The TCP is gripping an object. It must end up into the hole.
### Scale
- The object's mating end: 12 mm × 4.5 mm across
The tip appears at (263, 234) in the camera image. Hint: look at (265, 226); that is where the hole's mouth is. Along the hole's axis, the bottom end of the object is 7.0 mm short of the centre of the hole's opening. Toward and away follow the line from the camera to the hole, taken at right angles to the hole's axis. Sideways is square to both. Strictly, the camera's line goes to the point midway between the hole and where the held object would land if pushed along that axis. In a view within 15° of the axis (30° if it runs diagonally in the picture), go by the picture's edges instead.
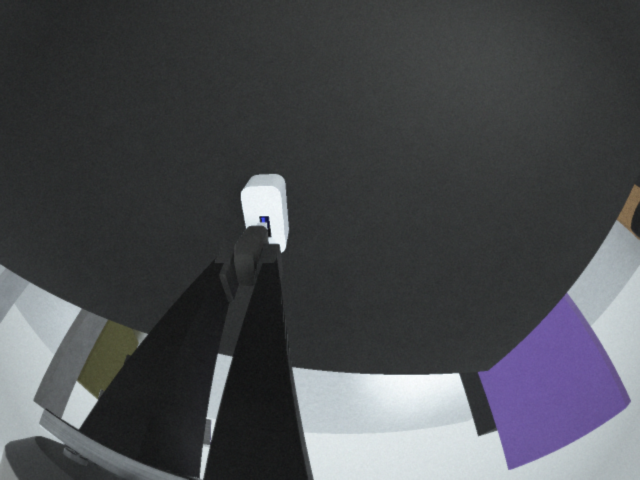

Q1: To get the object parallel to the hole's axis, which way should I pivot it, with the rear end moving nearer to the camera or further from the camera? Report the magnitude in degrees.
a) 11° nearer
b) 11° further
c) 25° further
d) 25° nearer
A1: b
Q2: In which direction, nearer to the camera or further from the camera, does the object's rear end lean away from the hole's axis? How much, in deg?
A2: Nearer, 11°
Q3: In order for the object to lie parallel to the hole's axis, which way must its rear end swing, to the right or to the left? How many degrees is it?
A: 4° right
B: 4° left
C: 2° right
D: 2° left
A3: A
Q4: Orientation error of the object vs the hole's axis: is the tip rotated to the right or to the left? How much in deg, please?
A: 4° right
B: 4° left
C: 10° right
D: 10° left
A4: A
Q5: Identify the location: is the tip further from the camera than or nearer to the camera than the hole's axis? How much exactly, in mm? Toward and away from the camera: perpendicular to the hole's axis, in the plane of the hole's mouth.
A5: Nearer, 0.2 mm
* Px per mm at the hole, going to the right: 2.0
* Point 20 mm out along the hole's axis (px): (257, 250)
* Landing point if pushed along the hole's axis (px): (265, 226)
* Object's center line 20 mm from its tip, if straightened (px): (254, 260)
